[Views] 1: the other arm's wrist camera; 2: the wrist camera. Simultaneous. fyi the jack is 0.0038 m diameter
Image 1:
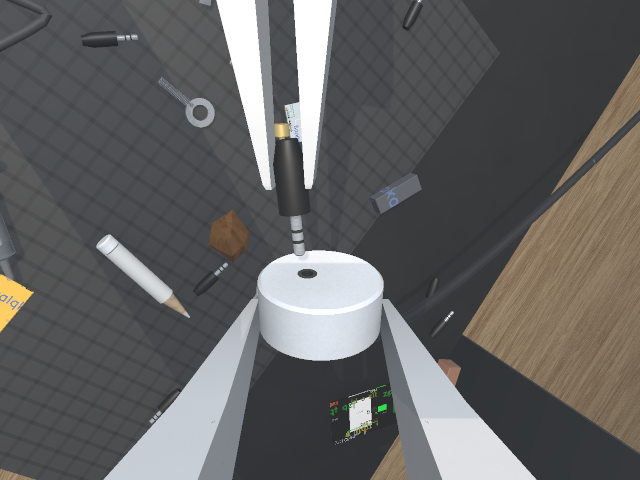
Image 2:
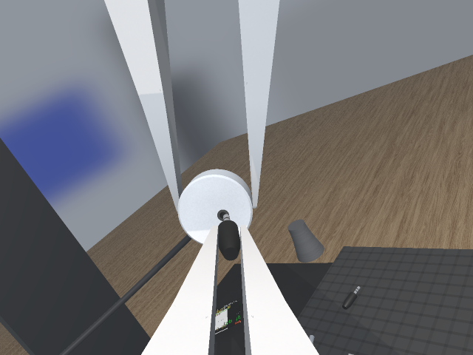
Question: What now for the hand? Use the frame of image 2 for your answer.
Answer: Swing the held audio plug's rear end 9° to the left and 6° toward the viewer, pivoting on its tip. Move the held audio plug 1.8 mm to the left and 2.1 mm away from the viewer. Then guide it straight in.
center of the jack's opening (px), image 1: (307, 273)
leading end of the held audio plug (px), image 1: (299, 254)
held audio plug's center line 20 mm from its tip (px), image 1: (292, 193)
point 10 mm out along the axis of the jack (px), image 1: (307, 246)
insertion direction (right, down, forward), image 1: [-0.02, 0.91, 0.42]
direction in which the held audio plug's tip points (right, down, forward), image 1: [0.10, 0.96, 0.28]
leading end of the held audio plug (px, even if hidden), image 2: (226, 216)
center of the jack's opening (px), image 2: (223, 215)
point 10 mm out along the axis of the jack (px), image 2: (221, 221)
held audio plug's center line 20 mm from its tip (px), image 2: (228, 235)
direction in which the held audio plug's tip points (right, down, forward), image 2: [-0.08, -0.33, 0.94]
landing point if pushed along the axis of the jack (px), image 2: (227, 212)
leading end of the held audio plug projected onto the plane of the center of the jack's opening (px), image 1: (299, 275)
